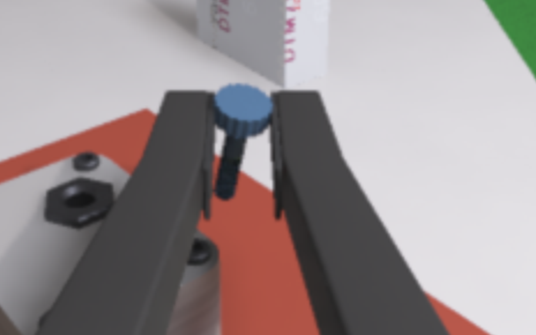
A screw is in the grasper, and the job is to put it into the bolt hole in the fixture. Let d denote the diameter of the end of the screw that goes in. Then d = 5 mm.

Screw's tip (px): (223, 192)
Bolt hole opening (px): (79, 196)
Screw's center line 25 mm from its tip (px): (243, 103)
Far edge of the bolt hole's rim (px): (80, 188)
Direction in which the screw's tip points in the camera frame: [-0.17, 0.86, 0.49]
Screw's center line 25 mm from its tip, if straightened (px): (223, 88)
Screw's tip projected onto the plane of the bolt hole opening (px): (224, 195)
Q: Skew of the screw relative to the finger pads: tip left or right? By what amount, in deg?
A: Left, 9.7°
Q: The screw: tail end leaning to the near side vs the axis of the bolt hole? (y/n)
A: Yes
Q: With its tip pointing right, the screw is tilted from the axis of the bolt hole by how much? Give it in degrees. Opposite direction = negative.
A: -8.1
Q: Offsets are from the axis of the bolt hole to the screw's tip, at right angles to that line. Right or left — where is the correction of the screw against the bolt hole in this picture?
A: Left
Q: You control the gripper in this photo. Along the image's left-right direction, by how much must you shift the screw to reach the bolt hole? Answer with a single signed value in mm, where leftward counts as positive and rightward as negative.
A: +31.1 mm
